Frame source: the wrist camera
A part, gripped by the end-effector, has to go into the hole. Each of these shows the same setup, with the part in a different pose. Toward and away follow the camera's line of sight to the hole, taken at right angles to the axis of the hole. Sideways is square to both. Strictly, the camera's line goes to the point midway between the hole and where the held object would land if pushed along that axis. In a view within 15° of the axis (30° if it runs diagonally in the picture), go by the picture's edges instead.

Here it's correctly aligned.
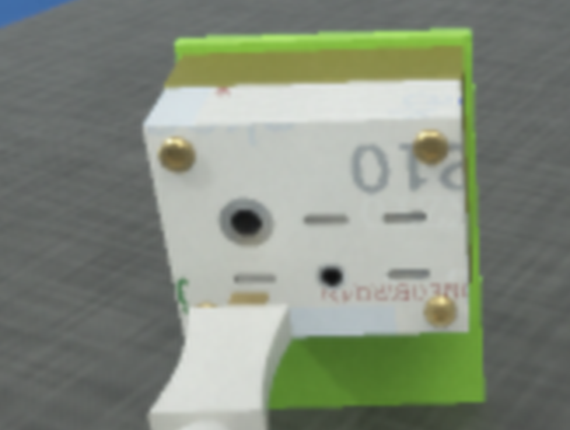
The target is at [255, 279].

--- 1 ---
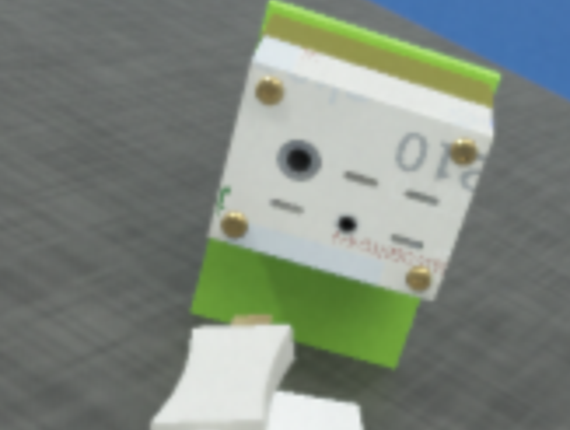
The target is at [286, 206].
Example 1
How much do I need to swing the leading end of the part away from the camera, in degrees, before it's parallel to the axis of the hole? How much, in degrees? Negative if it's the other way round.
-1
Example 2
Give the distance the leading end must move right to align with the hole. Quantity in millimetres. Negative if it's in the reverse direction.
0.0
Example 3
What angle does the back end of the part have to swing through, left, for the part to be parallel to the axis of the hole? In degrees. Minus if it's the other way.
-1
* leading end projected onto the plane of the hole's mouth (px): [290, 193]
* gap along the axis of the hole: 60.2 mm

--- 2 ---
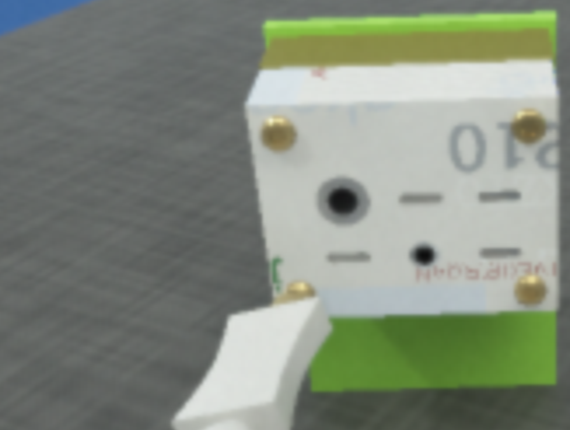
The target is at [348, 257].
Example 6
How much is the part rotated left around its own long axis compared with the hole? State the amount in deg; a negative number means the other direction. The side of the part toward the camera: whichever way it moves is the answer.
15
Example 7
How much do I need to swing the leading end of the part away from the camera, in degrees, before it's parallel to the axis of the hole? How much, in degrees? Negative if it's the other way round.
2
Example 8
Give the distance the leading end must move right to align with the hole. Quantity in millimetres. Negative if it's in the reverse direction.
8.9
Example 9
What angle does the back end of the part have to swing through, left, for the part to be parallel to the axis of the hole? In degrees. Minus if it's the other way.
-6
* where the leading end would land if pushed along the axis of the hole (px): [301, 266]
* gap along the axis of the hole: 11.0 mm

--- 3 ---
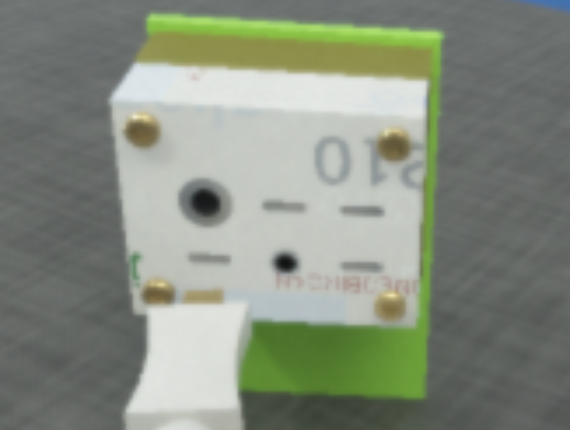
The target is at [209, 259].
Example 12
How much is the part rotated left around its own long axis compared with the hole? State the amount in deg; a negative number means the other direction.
2
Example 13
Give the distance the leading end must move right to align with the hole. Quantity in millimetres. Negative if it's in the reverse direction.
-1.3
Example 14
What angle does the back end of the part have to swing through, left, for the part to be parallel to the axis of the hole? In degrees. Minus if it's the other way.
6
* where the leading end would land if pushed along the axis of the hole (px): [214, 264]
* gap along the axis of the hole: 10.8 mm

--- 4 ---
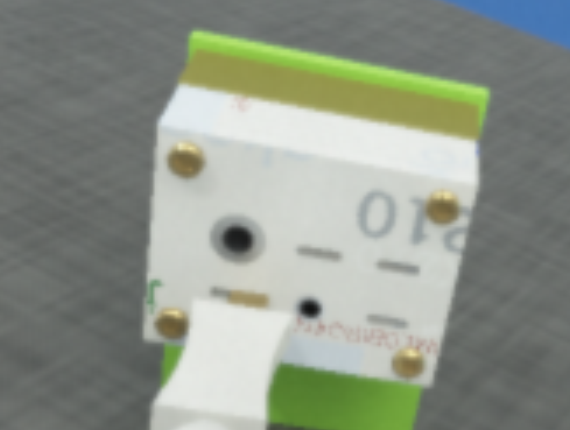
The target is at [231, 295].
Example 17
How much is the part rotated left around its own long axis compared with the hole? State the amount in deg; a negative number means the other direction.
1
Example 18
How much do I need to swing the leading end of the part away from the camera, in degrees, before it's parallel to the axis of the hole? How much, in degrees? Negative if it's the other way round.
0
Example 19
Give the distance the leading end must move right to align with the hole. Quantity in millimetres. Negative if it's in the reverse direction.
-3.3
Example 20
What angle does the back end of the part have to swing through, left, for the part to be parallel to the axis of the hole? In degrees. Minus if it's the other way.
0
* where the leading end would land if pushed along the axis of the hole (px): [250, 294]
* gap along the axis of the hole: 0.2 mm

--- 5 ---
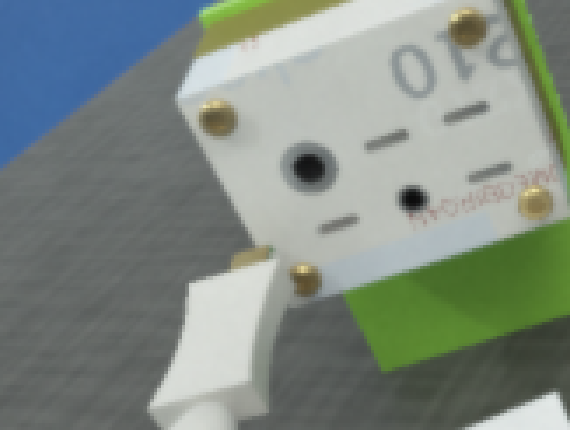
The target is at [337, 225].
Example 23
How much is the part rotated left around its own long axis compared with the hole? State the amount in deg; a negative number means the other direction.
0
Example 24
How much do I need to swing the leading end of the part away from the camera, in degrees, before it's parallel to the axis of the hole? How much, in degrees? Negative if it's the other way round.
6
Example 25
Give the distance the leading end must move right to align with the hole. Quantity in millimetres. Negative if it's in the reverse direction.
14.3
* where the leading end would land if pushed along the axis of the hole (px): [252, 249]
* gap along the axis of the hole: 0.9 mm

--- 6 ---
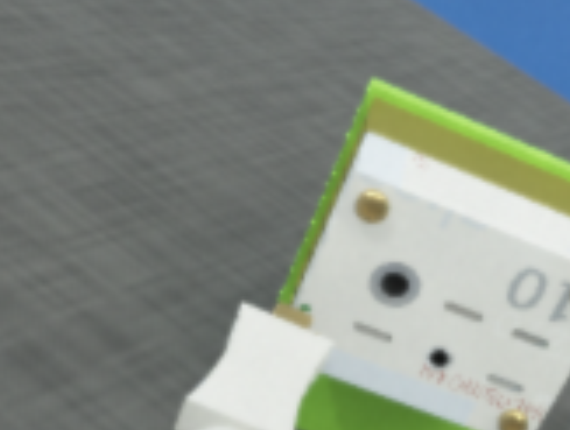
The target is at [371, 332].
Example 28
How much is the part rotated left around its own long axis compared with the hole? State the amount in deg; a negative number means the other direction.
0
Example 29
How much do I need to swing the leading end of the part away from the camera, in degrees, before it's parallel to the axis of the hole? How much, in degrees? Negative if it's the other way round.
-1
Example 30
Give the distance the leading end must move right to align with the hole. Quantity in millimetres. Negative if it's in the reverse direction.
15.6
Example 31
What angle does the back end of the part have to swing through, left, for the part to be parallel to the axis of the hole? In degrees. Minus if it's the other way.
-5
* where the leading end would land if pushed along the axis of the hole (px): [304, 284]
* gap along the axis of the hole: 10.4 mm

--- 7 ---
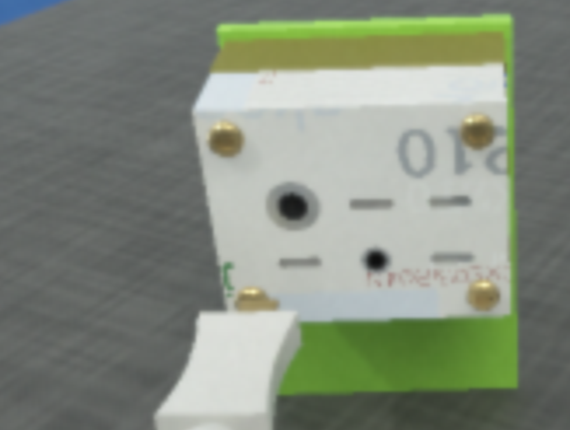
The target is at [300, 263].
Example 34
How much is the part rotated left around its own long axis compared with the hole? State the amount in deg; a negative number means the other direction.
0
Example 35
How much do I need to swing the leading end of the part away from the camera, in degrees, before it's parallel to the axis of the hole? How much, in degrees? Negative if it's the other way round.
-1
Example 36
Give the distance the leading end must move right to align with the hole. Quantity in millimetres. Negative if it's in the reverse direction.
5.4
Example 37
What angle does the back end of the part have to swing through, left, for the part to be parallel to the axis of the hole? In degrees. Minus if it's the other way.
-2
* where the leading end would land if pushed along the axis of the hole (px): [267, 276]
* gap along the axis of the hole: 9.4 mm
